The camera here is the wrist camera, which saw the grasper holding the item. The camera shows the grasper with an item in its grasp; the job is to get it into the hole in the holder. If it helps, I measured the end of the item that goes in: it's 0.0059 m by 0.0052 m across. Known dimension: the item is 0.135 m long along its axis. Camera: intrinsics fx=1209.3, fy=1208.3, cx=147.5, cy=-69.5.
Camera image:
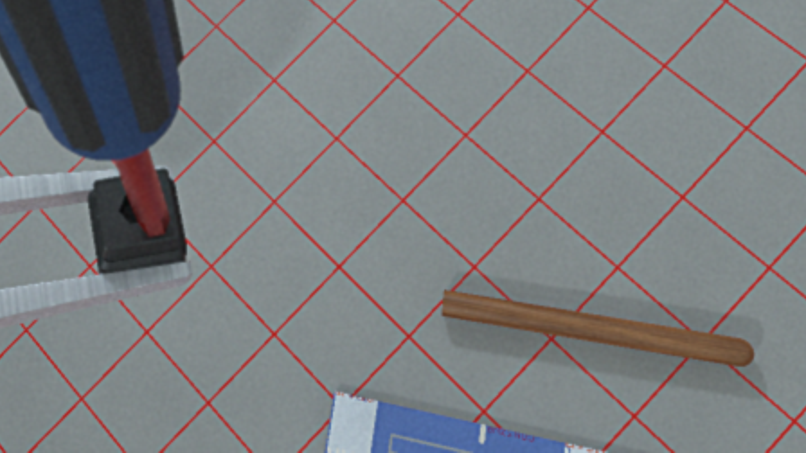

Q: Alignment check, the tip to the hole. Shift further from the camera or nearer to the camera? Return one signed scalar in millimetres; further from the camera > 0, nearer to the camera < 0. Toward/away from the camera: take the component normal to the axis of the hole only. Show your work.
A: Tip at [155, 222], hole at [136, 207]
Gap along the axis ≈ 0.4 mm
Pushed straight in, it lands at [155, 222]
Its miss has a component of 15.5 px nearer to the camera
Scale that way ≈ 5.18 px/mm
Offset = 15.5 / 5.18 = 3.0 mm
Answer: 3.0
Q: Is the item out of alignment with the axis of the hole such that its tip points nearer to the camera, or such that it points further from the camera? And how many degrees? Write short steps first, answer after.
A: Tip at [155, 222]
50 mm back along its center line: [124, 133]
If it were straight, that would be at [154, 127]
The difference has a component of 5.0 px nearer to the camera
At about 6.2 px/mm, that's 5.0 / 6.2 = 0.8 mm
Its back end leans asin(0.8 / 50) = 1° that way, so its tip points further from the camera
Answer: 1° further
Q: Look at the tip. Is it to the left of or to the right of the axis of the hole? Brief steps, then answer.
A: Tip at [155, 222], hole at [136, 207]
Gap along the axis ≈ 0.4 mm
Pushed straight in, it lands at [155, 222]
Its miss has a component of 18.5 px to the right
Scale that way ≈ 5.27 px/mm
Offset = 18.5 / 5.27 = 3.5 mm
Answer: Right
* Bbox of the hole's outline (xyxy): [119, 192, 152, 223]
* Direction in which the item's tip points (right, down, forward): [0.10, 0.48, 0.87]
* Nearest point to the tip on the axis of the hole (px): [136, 207]
